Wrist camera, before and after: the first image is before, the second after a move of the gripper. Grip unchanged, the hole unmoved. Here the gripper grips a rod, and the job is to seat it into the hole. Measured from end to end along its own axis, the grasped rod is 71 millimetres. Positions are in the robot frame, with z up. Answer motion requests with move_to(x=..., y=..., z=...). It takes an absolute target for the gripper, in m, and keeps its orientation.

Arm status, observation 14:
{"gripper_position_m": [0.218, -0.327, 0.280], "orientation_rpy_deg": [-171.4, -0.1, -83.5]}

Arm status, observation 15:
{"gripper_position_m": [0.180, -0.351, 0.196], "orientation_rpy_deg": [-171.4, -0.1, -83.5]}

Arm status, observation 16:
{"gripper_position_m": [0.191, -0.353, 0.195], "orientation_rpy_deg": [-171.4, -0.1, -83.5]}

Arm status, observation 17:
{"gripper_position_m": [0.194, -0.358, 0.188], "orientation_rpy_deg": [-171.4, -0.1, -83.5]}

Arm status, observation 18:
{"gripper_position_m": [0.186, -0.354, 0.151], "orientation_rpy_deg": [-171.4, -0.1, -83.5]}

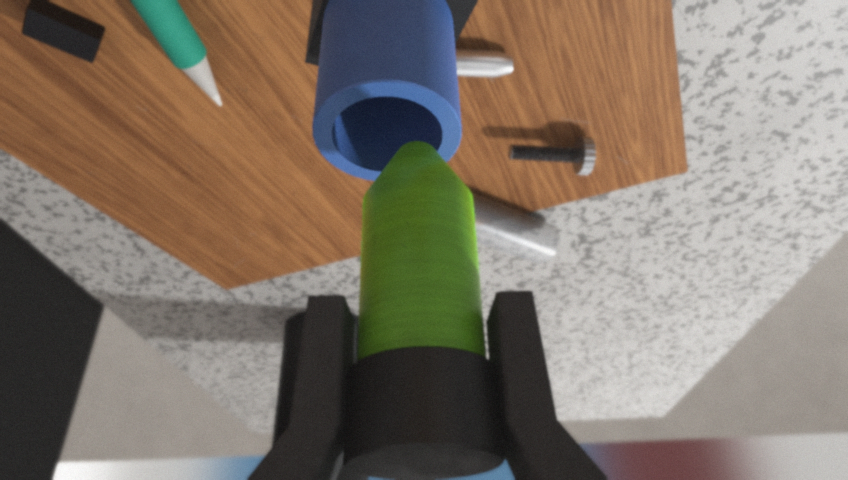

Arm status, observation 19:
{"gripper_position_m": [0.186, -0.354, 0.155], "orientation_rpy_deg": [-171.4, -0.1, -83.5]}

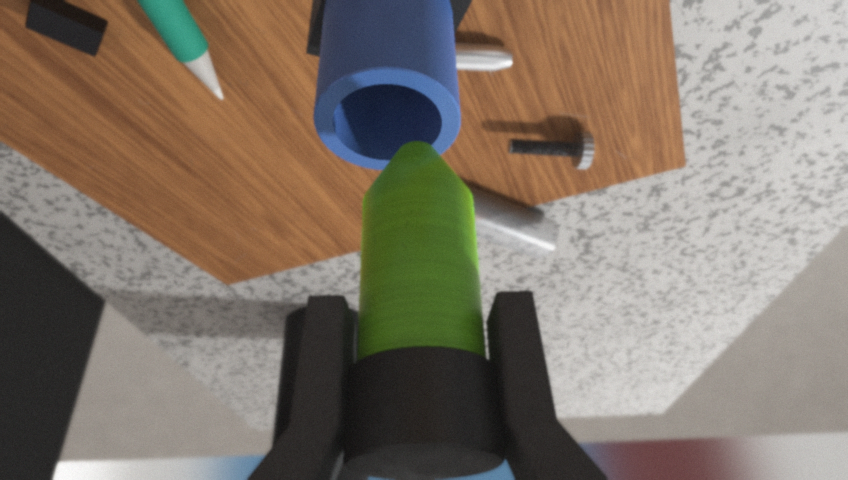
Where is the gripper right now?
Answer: [0.186, -0.354, 0.155]
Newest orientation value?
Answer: [-171.4, -0.1, -83.5]
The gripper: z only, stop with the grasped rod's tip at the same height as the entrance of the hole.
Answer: move_to(x=0.186, y=-0.354, z=0.149)
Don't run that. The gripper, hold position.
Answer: move_to(x=0.186, y=-0.354, z=0.155)
